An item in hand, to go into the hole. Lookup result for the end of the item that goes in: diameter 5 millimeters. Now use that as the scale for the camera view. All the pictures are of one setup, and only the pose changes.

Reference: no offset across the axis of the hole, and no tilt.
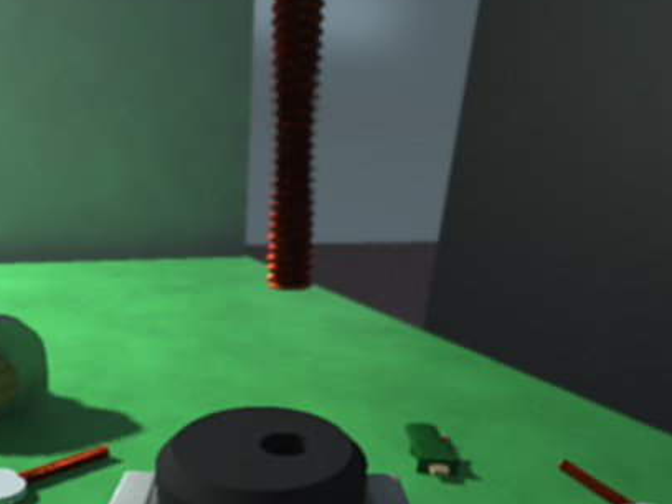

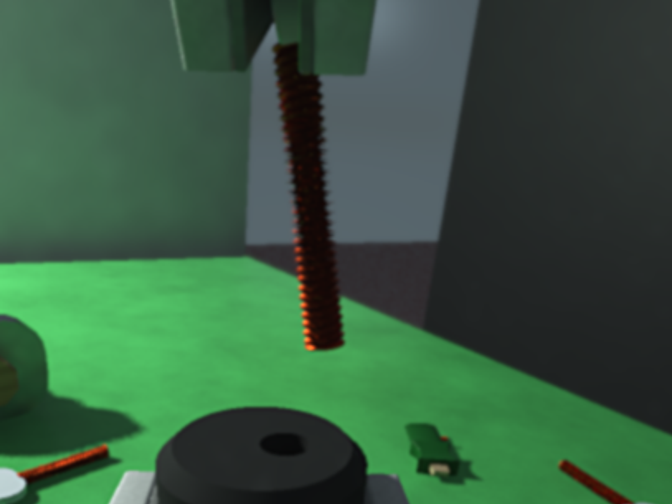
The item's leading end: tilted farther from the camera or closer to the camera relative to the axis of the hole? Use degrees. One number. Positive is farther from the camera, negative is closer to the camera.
-4
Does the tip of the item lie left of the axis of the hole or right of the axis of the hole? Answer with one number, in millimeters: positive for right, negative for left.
4
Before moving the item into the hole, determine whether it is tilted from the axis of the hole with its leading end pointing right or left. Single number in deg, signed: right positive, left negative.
9
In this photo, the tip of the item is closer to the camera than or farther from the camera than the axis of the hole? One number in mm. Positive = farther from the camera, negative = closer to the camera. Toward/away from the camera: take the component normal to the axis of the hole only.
4
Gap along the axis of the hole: 11 mm

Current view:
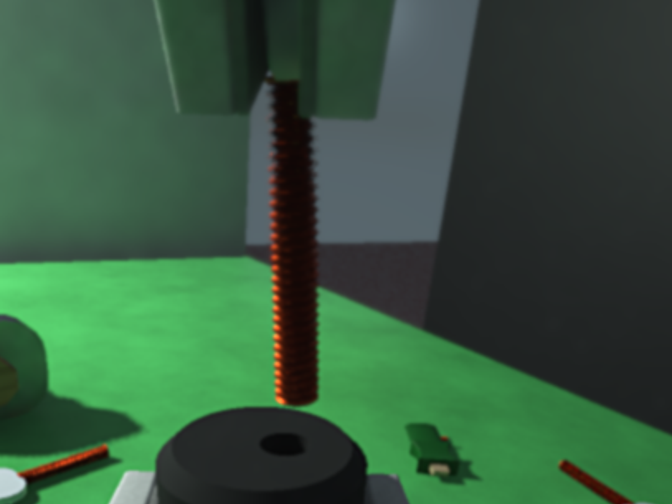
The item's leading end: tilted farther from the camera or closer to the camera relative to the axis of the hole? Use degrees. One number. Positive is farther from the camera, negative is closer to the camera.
1
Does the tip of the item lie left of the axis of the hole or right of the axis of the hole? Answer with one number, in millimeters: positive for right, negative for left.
1
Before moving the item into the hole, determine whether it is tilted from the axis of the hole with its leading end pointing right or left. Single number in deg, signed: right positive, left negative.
3
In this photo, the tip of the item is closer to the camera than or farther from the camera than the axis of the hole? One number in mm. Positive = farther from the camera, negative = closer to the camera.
-3
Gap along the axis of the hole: 7 mm

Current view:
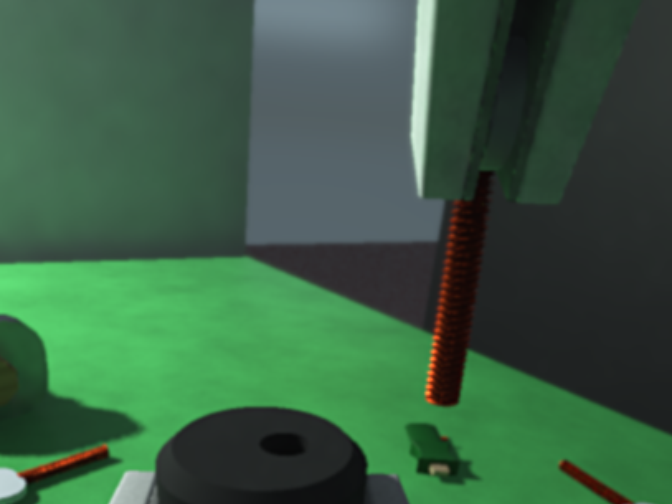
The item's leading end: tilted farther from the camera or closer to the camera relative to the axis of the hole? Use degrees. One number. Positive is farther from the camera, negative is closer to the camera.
0
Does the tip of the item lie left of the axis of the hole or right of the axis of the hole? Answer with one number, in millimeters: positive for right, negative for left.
20
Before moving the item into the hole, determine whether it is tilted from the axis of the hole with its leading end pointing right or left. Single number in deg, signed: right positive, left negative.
0
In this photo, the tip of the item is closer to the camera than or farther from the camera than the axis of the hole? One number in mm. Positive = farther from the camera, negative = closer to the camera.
18
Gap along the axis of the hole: 0 mm

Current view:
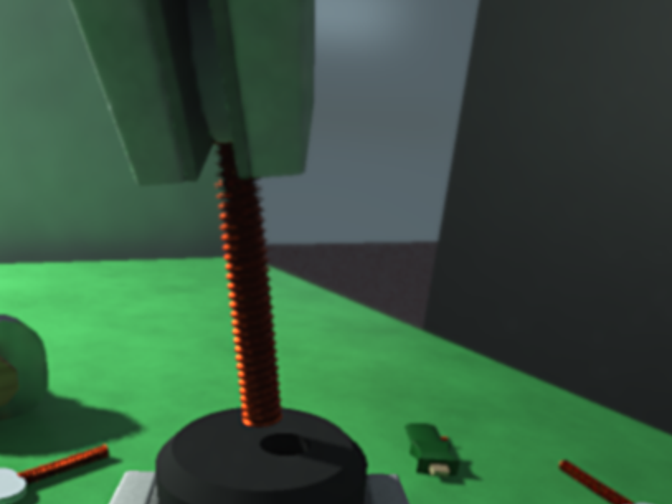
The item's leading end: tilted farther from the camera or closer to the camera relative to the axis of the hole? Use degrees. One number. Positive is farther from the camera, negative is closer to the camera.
0
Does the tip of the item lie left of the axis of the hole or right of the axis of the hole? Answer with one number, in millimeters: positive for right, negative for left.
-3
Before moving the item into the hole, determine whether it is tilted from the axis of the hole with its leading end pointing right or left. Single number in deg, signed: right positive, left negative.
6
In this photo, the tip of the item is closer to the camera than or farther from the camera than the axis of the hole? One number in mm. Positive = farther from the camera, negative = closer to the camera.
2
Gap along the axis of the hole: 2 mm

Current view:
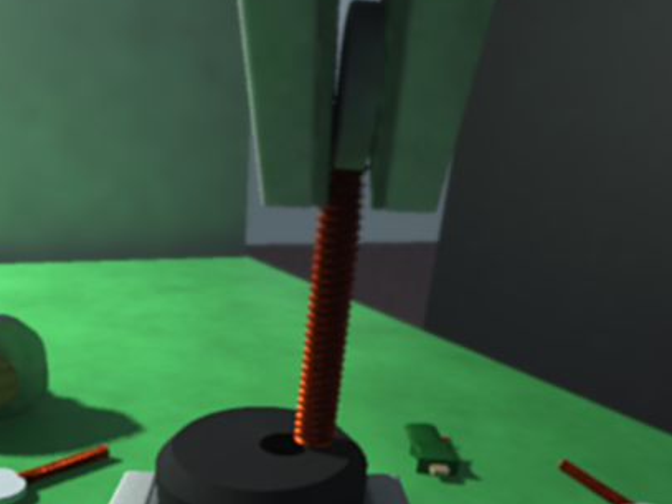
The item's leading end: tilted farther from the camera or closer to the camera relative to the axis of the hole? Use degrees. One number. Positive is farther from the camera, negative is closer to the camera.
0
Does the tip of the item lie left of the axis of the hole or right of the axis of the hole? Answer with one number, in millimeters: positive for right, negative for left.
3
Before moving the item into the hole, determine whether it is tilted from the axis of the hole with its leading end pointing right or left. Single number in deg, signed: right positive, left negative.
-3
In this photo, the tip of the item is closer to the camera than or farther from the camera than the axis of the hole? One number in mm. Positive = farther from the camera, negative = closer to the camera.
1
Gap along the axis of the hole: 0 mm

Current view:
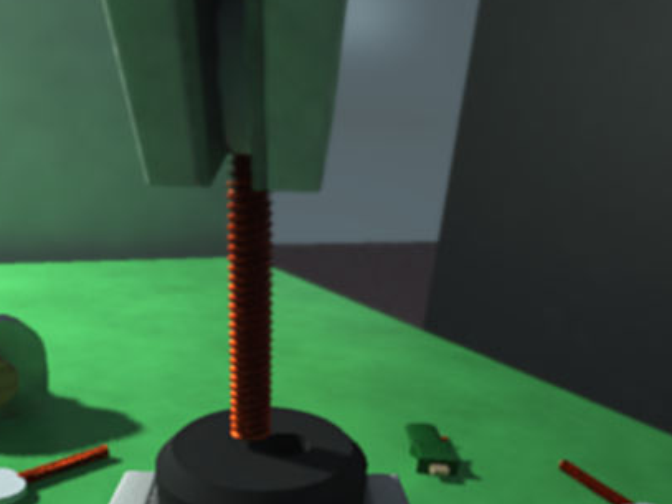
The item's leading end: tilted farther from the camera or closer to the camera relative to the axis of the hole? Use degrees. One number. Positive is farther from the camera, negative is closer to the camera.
0
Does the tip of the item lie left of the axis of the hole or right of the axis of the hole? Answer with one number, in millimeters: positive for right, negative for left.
-4
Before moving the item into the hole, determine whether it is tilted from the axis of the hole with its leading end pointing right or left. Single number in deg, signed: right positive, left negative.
0
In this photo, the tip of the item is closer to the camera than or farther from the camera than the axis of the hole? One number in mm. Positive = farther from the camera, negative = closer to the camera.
1
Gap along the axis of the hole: 1 mm

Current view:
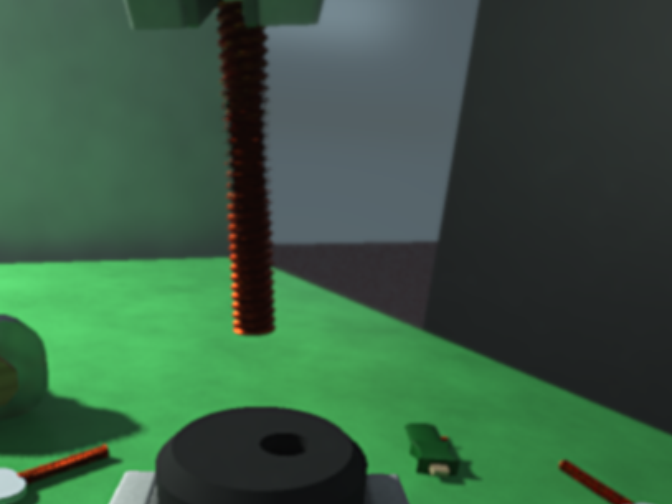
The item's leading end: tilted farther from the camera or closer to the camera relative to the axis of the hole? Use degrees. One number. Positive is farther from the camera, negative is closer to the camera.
0
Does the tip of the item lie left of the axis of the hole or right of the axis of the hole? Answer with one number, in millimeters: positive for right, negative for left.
-4
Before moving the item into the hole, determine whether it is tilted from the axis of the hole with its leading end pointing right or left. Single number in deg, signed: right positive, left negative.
2
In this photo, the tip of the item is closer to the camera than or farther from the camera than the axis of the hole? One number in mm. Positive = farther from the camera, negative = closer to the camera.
2
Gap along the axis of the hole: 13 mm
